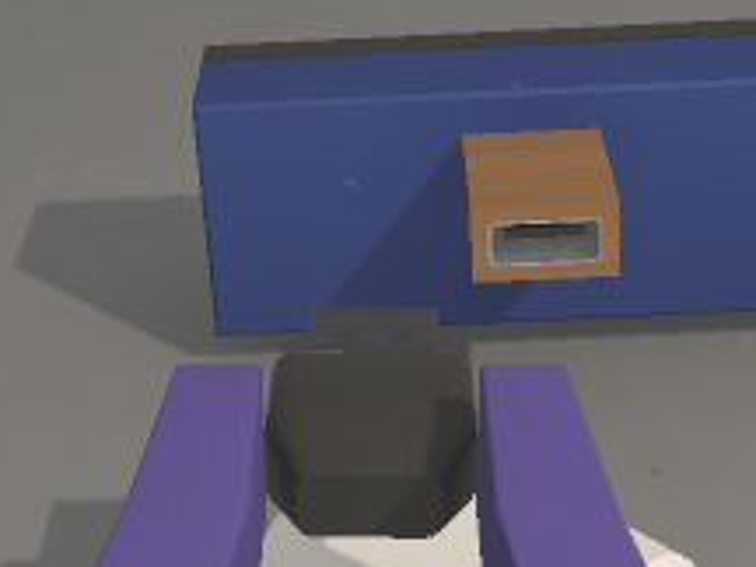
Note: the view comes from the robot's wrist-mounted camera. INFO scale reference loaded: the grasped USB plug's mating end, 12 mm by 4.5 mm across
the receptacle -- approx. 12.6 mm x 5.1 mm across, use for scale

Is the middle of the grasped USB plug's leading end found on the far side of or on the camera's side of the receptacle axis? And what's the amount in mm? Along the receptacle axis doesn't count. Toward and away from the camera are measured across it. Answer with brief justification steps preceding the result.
Tip at [374, 325], receptacle at [545, 242]
Gap along the axis ≈ 36.4 mm
Pushed straight in, it lands at [373, 164]
Its miss has a component of 95.0 px towards the camera
Scale that way ≈ 7.69 px/mm
Offset = 95.0 / 7.69 = 12.4 mm
Final answer: camera's side, 12.4 mm
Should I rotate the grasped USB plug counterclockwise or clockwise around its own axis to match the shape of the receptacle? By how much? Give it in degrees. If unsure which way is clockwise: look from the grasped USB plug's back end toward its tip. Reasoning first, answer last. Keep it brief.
Across its tip, its midline runs from [312, 325] to [436, 326]
Matched to the receptacle, that would run from [312, 328] to [436, 323]
So it's rolled about 3° clockwise
Final answer: counterclockwise, 3°
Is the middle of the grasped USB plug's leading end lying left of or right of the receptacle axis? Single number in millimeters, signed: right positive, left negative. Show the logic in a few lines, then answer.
Tip at [374, 325], receptacle at [545, 242]
Gap along the axis ≈ 36.4 mm
Pushed straight in, it lands at [373, 164]
Its miss has a component of 163.0 px left
Scale that way ≈ 8.61 px/mm
Offset = 163.0 / 8.61 = 18.9 mm
Final answer: -18.9
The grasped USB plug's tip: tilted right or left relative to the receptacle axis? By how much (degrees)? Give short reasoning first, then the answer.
Tip at [374, 325]
20 mm back along its center line: [371, 443]
If it were straight, that would be at [374, 443]
The difference has a component of 3.8 px left
At about 11.55 px/mm, that's 3.8 / 11.55 = 0.3 mm
Its back end leans asin(0.3 / 20) = 1° that way, so its tip points right
Final answer: right, 1°
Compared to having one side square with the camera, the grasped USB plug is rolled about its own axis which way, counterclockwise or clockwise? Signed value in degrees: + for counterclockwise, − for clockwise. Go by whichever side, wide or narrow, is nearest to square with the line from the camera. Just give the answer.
+1
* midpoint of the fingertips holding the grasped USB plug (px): [371, 438]
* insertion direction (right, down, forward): [-0.01, -0.44, 0.90]
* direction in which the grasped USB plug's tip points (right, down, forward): [0.01, -0.44, 0.90]
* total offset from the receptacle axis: 22.6 mm
